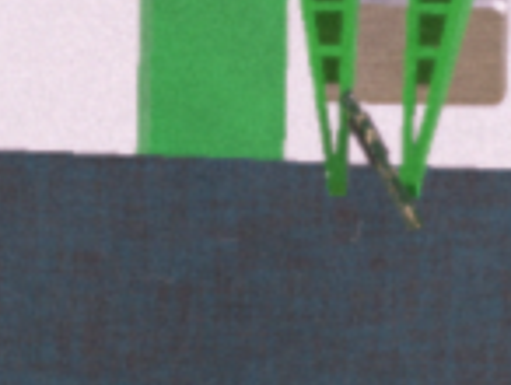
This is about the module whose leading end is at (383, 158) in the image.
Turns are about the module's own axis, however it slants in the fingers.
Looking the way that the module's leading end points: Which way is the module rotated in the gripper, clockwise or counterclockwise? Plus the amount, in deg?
30.1° clockwise
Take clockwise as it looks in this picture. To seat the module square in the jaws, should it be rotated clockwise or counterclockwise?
clockwise
